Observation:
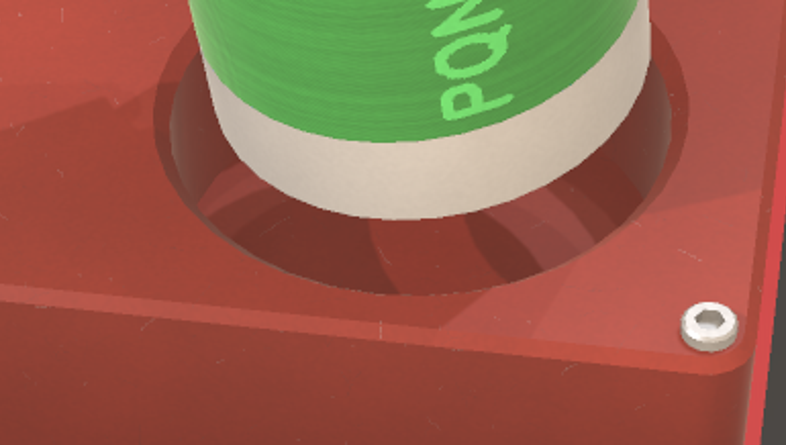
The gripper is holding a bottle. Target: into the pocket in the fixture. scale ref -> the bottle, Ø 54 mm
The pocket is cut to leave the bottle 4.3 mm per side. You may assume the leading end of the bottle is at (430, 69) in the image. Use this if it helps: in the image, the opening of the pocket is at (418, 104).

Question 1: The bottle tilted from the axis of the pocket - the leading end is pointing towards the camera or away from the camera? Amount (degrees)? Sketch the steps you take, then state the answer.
Leading end at (430, 69)
10 mm back along its center line: (420, 10)
If it were straight, that would be at (430, 7)
The difference has a component of 2.3 px towards the camera
At about 5.43 px/mm, that's 2.3 / 5.43 = 0.4 mm
Its tail end leans asin(0.4 / 10) = 2° that way, so its leading end points away from the camera
Answer: 2 degrees away
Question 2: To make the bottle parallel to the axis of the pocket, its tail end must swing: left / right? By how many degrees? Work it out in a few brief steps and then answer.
Leading end at (430, 69)
10 mm back along its center line: (420, 10)
If it were straight, that would be at (430, 7)
The difference has a component of 9.5 px left
At about 8.31 px/mm, that's 9.5 / 8.31 = 1.1 mm
Its tail end leans asin(1.1 / 10) = 6° that way, so its leading end points right
Answer: 6 degrees right
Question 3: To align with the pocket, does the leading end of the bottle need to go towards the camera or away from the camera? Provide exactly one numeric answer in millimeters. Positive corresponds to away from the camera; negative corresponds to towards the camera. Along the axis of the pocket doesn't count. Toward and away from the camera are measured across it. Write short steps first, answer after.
Leading end at (430, 69), pocket at (418, 104)
Gap along the axis ≈ 5.4 mm
Pushed straight in, it lands at (430, 102)
Its miss has a component of 2.3 px away from the camera
Scale that way ≈ 5.42 px/mm
Offset = 2.3 / 5.42 = 0.4 mm
Answer: -0.4
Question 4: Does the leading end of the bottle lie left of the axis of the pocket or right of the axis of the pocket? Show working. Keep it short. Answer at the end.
Leading end at (430, 69), pocket at (418, 104)
Gap along the axis ≈ 5.4 mm
Pushed straight in, it lands at (430, 102)
Its miss has a component of 11.8 px right
Scale that way ≈ 8.05 px/mm
Offset = 11.8 / 8.05 = 1.5 mm
Answer: right
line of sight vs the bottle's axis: 46 degrees
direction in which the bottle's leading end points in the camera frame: [0.20, 0.61, 0.76]
